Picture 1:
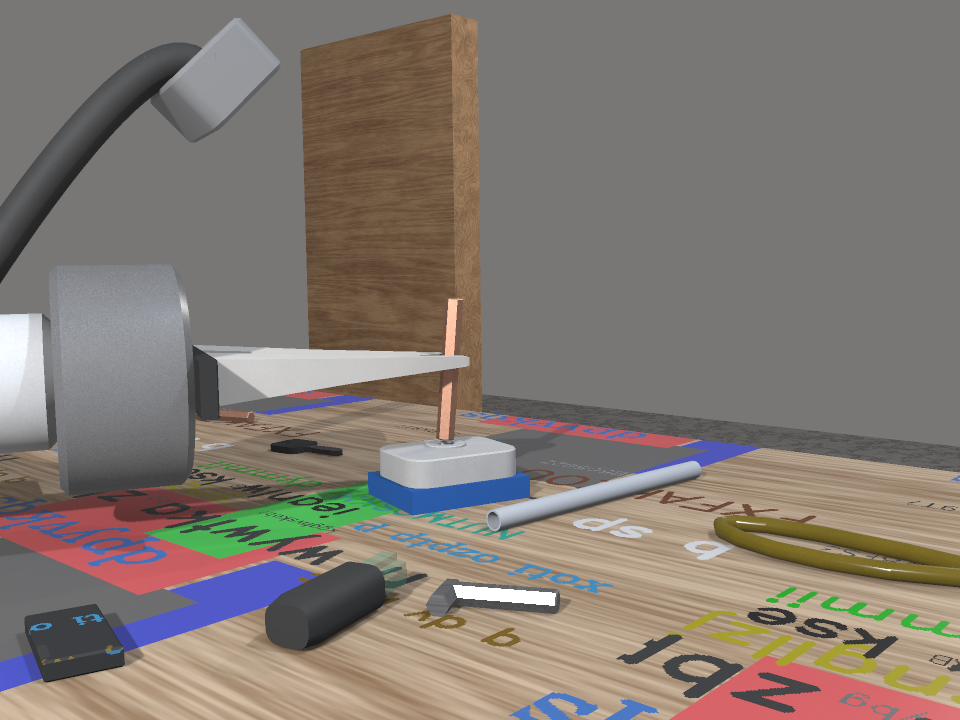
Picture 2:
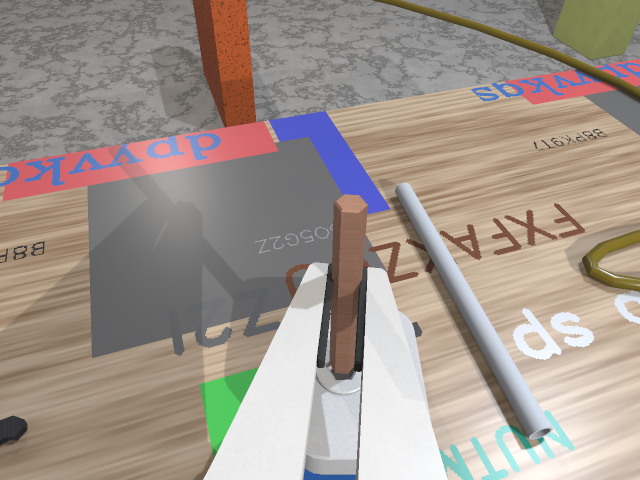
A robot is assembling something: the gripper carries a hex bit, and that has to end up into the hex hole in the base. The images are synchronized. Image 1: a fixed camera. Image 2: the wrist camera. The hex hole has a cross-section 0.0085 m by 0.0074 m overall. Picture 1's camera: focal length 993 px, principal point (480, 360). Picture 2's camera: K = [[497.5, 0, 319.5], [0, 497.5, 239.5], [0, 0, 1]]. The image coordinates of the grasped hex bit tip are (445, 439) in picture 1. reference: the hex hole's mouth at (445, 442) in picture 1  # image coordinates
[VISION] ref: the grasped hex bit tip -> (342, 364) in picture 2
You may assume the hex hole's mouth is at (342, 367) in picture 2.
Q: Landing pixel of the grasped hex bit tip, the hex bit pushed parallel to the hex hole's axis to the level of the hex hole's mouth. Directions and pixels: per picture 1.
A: (445, 442)
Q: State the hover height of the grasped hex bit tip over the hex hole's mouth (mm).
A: 1.4
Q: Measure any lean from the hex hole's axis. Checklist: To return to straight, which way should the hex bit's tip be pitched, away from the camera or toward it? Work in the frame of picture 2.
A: The tip should be pitched 5° away from the camera.
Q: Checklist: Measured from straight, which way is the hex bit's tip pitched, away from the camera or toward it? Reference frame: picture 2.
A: The tip is pitched 5° toward the camera.
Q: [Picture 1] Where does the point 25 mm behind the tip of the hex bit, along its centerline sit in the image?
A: (448, 380)
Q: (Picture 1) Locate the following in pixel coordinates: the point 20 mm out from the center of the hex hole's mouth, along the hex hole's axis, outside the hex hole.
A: (444, 396)
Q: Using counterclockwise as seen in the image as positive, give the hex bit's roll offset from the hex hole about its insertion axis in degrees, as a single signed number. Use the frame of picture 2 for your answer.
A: -7
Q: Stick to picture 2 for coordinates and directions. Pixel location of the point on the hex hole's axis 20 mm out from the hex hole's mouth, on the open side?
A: (346, 328)
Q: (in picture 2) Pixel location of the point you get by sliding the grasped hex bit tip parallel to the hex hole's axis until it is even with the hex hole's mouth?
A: (341, 367)
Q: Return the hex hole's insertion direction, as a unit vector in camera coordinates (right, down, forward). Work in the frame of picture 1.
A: [0.01, 0.99, 0.10]
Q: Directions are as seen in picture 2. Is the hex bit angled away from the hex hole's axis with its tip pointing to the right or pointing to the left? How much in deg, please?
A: 1° right
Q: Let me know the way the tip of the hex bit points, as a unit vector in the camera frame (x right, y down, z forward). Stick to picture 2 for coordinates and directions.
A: [0.00, 0.77, 0.63]
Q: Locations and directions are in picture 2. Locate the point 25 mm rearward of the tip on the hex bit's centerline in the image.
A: (345, 308)
